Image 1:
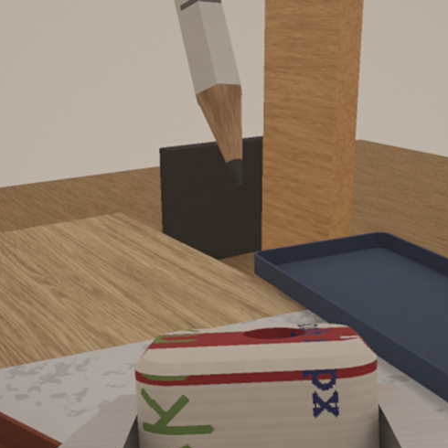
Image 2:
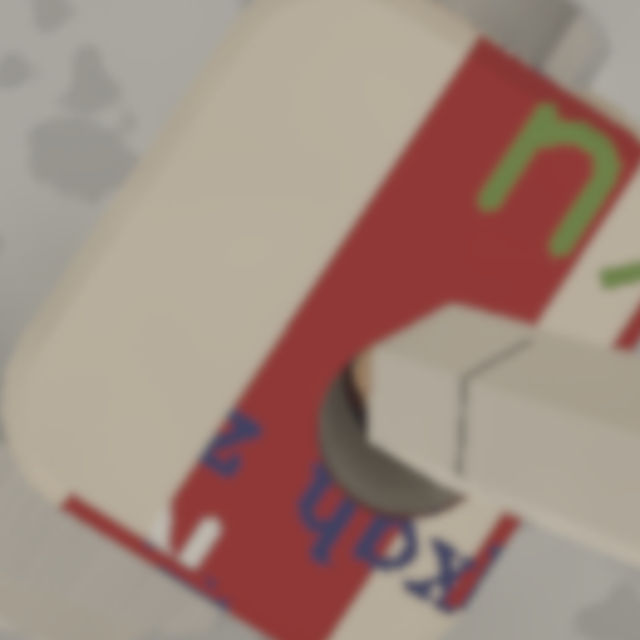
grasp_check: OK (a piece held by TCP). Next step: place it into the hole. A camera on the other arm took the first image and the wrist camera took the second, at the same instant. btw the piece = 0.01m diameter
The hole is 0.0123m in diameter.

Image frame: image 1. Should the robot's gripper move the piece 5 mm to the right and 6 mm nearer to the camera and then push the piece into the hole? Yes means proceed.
No. That move goes the wrong way. Tilt the piece's rear end 10° to the right and 15° nearer to the camera, pivoting on its leading end. Move the piece 5 mm to the right and 6 mm further from the camera. Then guide it straight in.
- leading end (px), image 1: (239, 184)
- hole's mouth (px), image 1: (274, 332)
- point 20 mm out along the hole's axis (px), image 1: (270, 230)
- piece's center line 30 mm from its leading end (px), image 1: (205, 36)
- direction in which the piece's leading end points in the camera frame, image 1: [0.22, 0.96, -0.17]
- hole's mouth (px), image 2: (409, 429)
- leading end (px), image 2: (360, 363)
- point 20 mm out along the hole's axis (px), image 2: (397, 470)
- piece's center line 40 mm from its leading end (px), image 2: (573, 438)
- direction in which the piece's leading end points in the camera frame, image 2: [-0.44, 0.03, 0.90]
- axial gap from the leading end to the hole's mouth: 29 mm
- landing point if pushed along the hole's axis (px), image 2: (381, 316)
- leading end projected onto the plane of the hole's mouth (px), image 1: (246, 339)
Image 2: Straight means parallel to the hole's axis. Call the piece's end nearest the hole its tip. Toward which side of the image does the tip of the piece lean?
Left
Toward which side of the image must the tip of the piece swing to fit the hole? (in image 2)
Right
